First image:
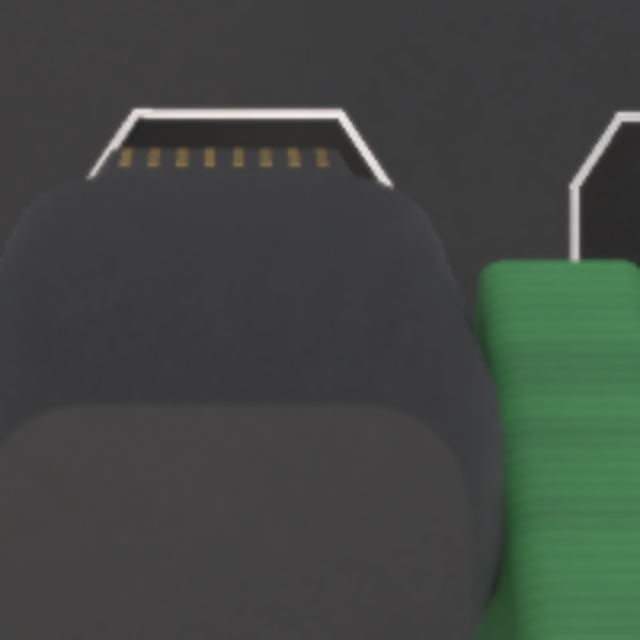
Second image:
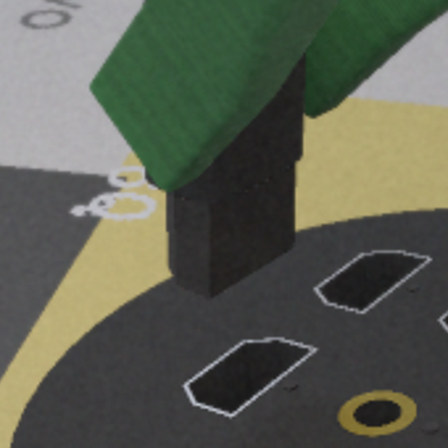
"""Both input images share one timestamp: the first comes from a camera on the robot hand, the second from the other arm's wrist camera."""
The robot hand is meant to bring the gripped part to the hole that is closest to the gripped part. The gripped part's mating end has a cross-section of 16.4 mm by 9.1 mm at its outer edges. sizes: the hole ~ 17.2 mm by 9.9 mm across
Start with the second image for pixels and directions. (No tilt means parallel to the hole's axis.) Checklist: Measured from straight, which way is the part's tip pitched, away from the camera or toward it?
The tip is pitched 3.9° away from the camera.
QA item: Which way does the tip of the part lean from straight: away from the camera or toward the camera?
The tip leans 3.9° away from the camera.
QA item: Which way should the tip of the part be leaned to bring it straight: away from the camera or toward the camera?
The tip should be leaned 3.9° toward the camera.
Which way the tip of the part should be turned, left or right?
It should be turned to the right.
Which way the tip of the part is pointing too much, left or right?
It points too much to the left.
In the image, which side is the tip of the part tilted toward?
Left
